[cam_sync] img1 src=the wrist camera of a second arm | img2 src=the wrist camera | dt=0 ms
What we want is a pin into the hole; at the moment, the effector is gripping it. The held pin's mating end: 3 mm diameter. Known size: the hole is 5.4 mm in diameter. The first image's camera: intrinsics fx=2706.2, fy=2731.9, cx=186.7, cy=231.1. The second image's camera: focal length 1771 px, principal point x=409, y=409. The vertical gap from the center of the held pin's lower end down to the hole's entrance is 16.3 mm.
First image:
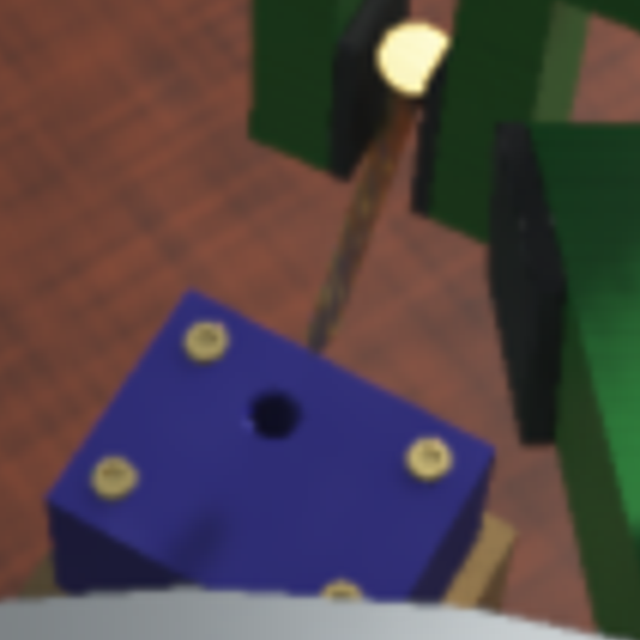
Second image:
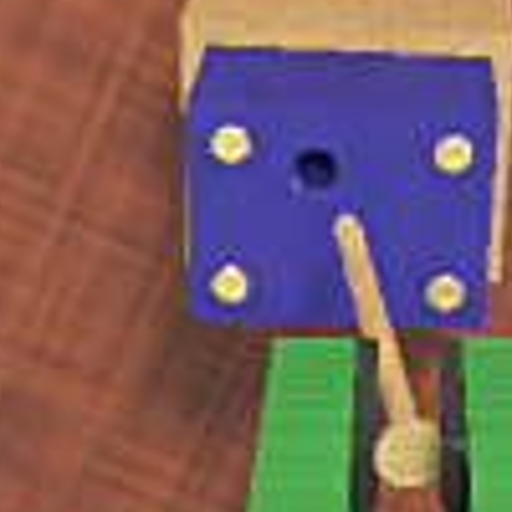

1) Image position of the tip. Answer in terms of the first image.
x=313, y=354
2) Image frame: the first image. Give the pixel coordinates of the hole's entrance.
x=273, y=415
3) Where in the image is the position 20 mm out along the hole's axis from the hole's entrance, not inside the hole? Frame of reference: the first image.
x=276, y=325
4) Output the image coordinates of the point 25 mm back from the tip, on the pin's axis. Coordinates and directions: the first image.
x=352, y=243
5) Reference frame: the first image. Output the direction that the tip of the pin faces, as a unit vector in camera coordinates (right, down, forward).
[-0.11, 0.46, 0.88]
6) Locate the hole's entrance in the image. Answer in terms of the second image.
x=315, y=172
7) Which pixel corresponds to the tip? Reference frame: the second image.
x=343, y=215
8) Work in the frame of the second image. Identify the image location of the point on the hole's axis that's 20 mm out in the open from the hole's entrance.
x=307, y=232
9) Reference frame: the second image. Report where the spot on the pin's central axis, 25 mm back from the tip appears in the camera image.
x=367, y=300
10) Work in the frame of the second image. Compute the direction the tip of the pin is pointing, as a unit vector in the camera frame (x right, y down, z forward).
[-0.14, -0.46, 0.88]
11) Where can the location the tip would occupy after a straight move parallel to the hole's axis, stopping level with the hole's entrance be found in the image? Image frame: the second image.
x=347, y=167
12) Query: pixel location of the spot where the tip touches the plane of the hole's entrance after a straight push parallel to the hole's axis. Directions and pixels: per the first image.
x=309, y=425
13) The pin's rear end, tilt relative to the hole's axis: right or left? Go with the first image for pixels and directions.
right
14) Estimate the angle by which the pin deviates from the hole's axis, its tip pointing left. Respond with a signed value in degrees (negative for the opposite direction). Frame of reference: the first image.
7
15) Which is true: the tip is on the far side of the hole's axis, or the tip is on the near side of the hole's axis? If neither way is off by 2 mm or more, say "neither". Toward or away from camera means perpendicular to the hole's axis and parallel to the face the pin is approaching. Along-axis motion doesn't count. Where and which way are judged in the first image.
neither
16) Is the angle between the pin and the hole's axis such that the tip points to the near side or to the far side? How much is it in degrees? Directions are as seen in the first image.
far side, 3 degrees
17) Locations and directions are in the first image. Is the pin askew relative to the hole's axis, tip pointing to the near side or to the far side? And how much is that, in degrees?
far side, 3 degrees
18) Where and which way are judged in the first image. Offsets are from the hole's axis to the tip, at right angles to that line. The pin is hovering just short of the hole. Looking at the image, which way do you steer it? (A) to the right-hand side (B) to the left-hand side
B
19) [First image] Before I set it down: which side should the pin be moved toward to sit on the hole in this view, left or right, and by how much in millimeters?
Left, 4.0 millimeters
